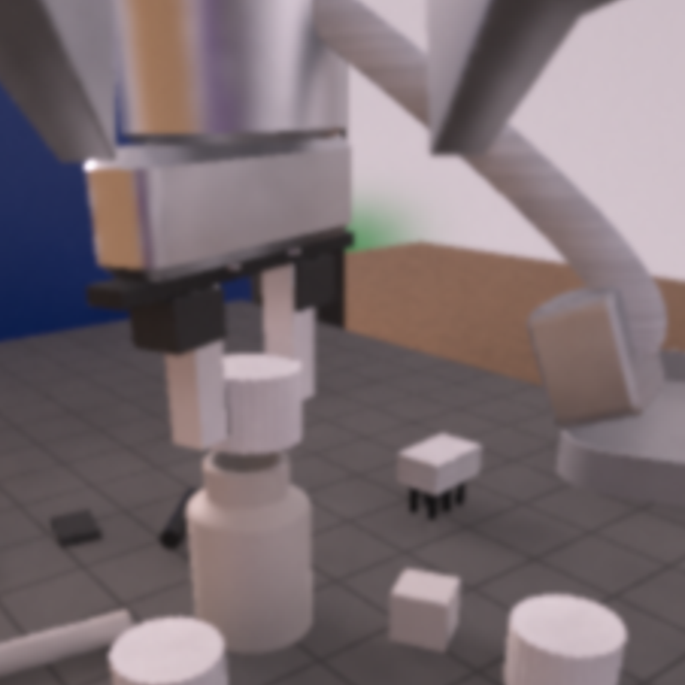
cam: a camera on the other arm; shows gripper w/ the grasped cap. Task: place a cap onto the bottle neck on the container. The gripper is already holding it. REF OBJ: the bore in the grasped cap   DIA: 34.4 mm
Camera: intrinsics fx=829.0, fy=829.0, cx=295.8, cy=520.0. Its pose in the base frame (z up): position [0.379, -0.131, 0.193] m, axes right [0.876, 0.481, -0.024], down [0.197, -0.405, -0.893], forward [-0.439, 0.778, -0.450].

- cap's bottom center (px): (249, 436)
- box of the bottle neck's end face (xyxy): [204, 443, 286, 474]
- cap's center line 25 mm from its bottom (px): (247, 370)
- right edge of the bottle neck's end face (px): (286, 456)
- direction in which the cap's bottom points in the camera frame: [0.00, 0.91, 0.40]
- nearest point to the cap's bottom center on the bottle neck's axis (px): (244, 435)
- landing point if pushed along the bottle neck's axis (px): (250, 459)
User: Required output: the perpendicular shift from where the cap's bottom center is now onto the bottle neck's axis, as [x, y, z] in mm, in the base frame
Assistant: [-2.2, 0.3, 0.0]
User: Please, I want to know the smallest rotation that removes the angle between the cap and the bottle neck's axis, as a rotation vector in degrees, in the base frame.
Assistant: [3, 0, 0]
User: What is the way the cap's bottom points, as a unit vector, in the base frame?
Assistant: [0.00, -0.06, -1.00]
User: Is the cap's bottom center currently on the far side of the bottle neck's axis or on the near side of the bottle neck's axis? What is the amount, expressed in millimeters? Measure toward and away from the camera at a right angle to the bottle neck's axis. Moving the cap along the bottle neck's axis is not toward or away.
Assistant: Can't tell exactly from this view: somewhere between 12 mm to the near side and 1 mm to the far side. I'd look again from closer, or from another side.
